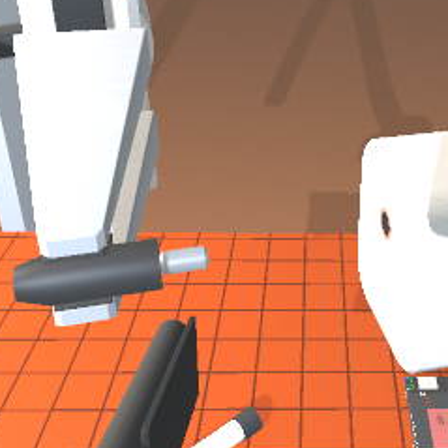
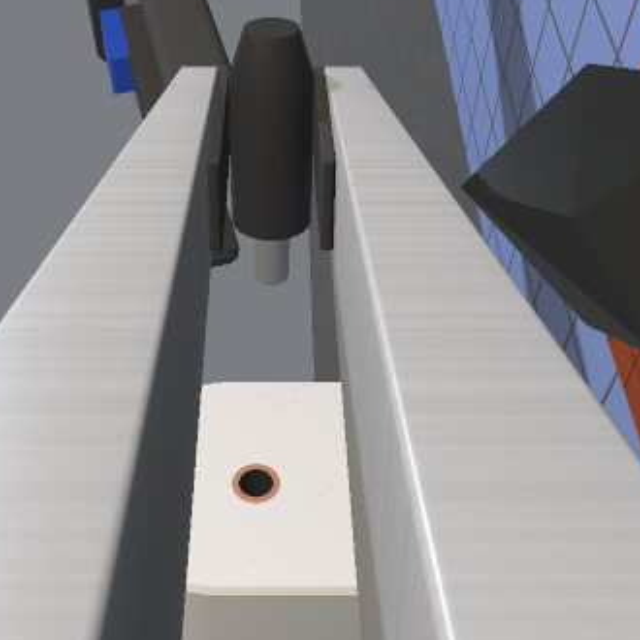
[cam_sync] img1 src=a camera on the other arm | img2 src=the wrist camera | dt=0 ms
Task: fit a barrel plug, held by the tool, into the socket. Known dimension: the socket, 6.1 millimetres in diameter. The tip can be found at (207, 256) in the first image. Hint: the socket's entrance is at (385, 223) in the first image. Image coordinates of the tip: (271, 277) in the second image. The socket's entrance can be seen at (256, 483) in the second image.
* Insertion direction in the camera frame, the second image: [0.00, 0.91, 0.42]
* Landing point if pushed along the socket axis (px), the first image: (384, 231)
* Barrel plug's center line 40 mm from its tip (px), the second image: (271, 39)
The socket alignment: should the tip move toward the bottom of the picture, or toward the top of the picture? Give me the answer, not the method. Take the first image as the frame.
Up
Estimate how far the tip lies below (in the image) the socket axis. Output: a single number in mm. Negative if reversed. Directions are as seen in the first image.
1.8
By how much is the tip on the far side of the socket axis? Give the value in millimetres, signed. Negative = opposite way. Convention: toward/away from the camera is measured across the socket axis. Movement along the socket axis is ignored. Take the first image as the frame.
2.1
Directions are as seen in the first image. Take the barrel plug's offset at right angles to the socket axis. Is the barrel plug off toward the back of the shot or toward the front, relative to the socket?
Toward the back
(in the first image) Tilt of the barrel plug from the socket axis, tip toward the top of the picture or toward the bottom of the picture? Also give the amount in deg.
0°
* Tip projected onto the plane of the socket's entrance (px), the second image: (271, 485)
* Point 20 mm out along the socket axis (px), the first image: (308, 234)
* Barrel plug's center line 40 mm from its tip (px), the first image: (25, 283)
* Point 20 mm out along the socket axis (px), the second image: (255, 395)
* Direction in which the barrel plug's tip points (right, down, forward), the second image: [0.00, 0.91, 0.42]
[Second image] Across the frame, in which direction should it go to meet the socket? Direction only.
left
